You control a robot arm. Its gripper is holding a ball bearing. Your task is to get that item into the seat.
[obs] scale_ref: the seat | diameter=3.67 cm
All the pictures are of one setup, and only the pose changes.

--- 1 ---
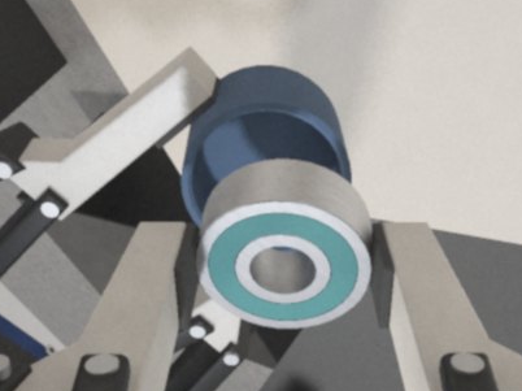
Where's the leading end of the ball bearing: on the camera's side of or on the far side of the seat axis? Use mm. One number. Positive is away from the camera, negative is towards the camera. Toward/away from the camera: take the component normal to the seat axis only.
-1
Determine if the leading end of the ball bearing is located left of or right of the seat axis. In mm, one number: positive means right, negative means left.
4

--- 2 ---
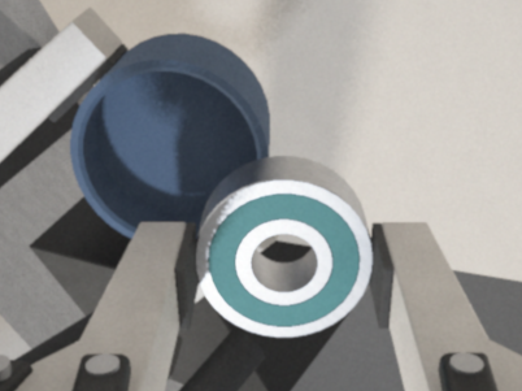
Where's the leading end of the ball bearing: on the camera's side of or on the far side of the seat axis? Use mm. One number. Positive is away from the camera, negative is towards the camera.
11
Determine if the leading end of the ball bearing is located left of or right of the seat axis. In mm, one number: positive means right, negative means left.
26

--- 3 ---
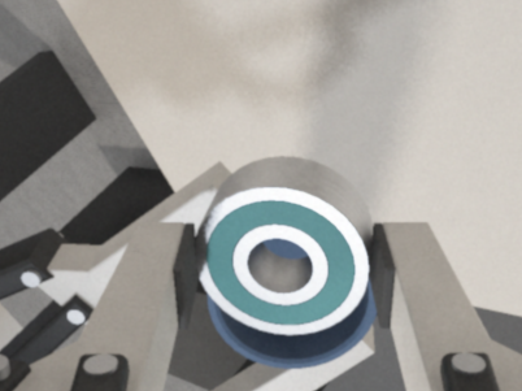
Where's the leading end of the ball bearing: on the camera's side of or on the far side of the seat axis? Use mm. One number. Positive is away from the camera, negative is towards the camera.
-21
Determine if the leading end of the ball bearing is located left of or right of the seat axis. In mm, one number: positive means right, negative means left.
0

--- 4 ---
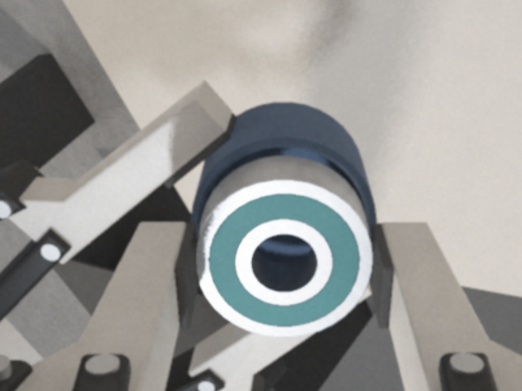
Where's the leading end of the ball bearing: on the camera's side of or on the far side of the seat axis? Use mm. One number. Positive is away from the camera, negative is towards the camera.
0
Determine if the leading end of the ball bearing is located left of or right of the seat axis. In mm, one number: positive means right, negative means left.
0

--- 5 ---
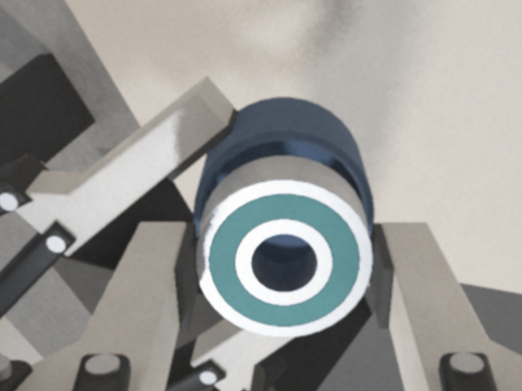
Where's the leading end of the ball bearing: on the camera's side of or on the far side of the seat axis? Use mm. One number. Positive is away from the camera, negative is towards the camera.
0
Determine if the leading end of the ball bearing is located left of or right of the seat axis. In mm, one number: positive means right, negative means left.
0

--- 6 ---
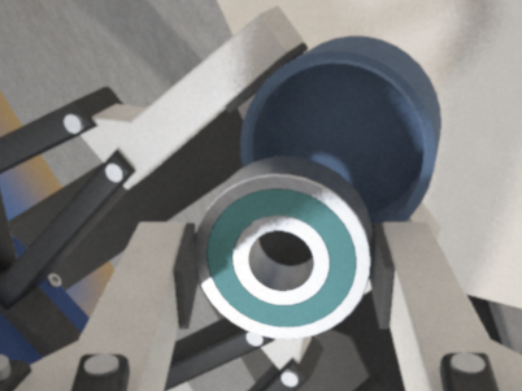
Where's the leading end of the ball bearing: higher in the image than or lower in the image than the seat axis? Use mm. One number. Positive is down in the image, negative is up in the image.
18
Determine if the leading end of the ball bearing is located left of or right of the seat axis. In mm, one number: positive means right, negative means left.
-9

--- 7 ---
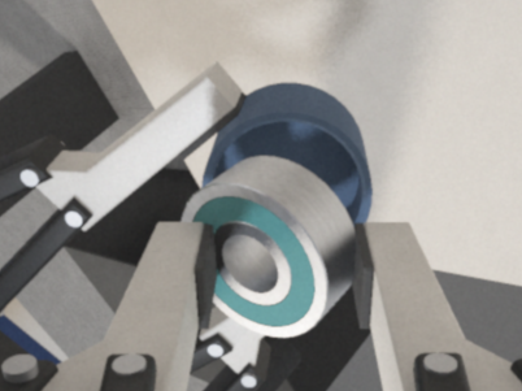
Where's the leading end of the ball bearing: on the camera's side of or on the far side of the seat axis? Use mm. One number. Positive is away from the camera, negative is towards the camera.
0
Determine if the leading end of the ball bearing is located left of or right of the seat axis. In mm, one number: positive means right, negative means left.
0

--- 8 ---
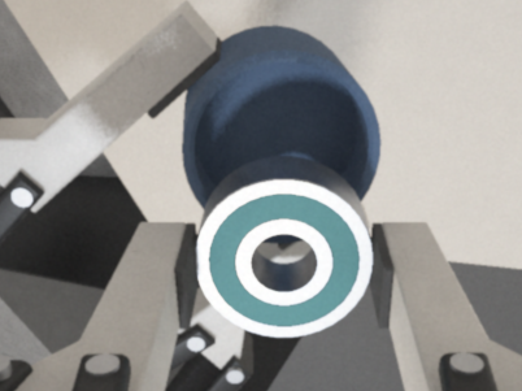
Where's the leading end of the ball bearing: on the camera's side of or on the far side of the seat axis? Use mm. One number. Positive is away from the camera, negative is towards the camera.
17
